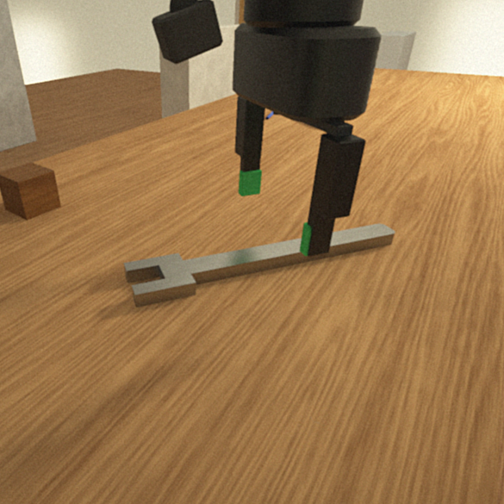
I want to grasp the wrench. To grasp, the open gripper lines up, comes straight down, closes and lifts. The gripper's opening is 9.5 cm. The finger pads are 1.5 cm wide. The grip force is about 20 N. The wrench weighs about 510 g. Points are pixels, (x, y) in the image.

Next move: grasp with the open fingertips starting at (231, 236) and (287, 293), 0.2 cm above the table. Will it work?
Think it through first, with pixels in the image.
Way in: clear.
The fingers overlap it by 0.9 cm from their tips.
Width at the pads: 2.0 cm
Once gripped, the pads press on it head-on.
Weight: about 510 g
Center of mass: (258, 258), 0.1 cm horizontally from the middle of where it's gripped
The pads can hold that.
Answer: Yes.
